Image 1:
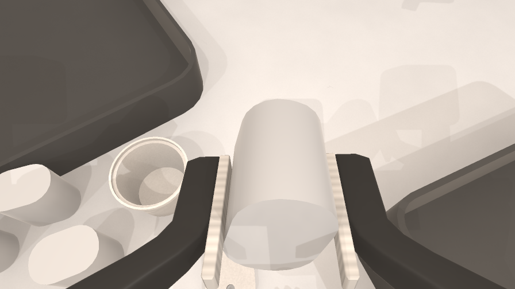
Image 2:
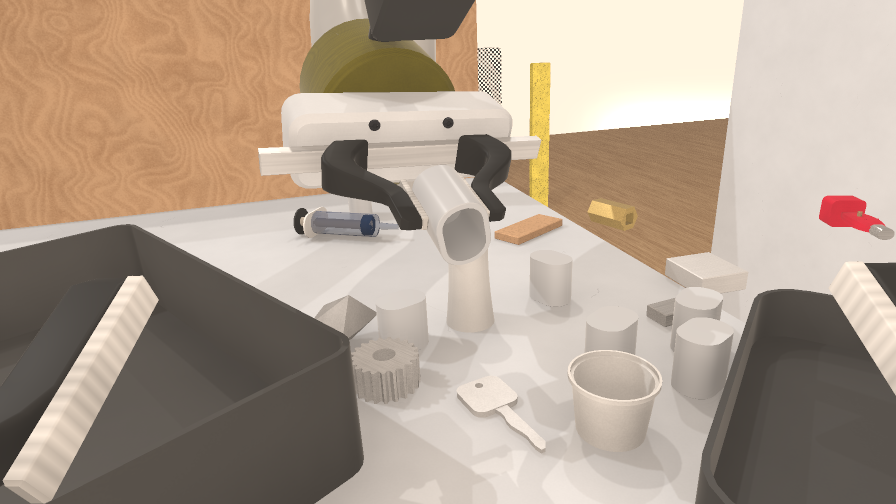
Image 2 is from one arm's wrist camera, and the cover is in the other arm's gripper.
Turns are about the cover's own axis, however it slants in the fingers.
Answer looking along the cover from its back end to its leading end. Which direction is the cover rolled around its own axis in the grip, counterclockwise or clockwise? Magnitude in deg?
18 degrees clockwise
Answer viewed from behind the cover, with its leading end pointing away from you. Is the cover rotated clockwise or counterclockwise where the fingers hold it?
Clockwise
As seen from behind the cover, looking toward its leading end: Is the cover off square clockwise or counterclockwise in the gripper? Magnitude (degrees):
18 degrees clockwise
